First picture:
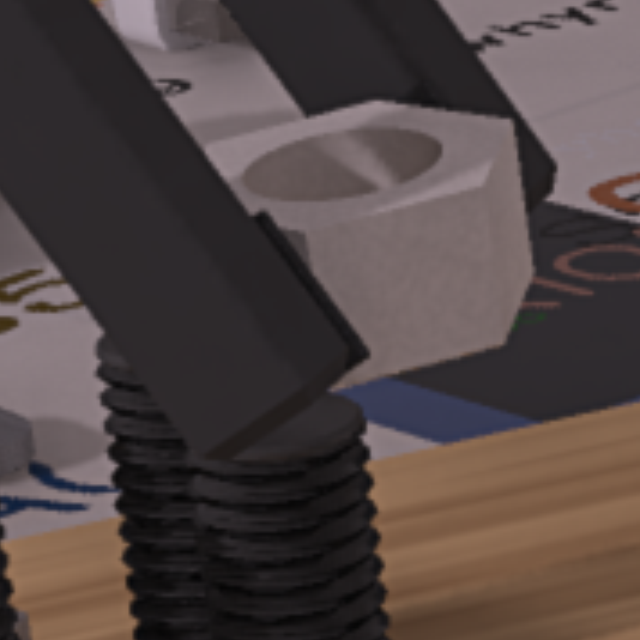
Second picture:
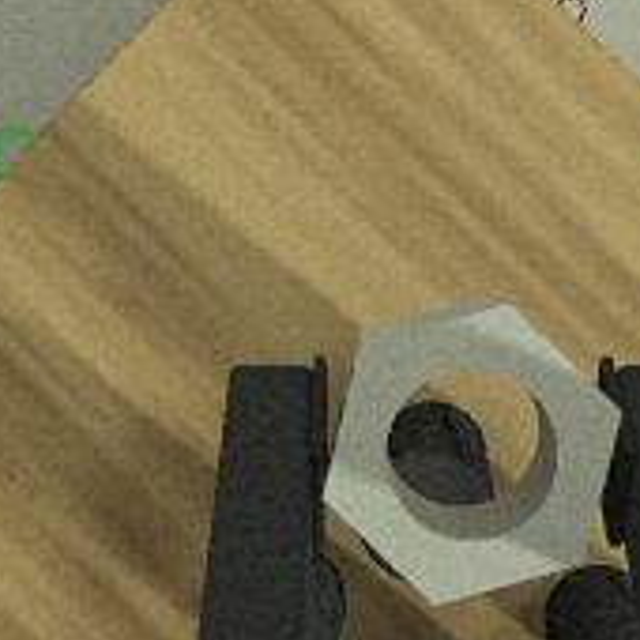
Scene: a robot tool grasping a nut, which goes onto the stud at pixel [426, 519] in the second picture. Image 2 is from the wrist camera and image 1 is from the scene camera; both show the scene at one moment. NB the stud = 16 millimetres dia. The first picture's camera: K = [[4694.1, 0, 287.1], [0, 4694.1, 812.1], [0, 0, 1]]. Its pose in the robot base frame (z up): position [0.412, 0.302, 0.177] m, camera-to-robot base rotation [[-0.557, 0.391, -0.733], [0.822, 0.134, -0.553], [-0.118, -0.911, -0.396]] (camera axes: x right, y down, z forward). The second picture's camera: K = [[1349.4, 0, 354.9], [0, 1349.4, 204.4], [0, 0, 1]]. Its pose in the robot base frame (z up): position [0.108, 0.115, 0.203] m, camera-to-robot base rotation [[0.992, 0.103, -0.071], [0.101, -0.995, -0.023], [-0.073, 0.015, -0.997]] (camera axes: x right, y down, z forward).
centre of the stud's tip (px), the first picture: (272, 418)
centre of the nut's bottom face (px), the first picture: (366, 320)
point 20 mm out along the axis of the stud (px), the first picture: (244, 190)
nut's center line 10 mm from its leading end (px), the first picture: (348, 206)
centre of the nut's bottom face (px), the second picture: (460, 429)
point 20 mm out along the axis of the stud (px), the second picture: (422, 570)
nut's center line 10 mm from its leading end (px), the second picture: (468, 447)
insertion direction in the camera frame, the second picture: [0.07, -0.02, 1.00]
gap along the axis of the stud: 10.5 mm
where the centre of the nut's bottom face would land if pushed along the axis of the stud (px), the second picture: (460, 412)
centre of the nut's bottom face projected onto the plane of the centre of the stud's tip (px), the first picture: (380, 442)

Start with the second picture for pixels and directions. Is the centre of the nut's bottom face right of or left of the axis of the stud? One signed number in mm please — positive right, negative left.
3.8

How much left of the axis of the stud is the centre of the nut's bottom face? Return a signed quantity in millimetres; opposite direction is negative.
-3.8

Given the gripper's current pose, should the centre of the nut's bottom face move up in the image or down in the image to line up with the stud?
down

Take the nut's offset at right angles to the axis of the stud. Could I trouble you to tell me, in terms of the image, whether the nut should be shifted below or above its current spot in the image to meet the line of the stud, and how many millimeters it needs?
Below, 12.2 mm

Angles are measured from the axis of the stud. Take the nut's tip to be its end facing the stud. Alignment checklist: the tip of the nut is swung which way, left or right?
left

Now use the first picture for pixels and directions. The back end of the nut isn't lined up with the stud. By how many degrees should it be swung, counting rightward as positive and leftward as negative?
+2°
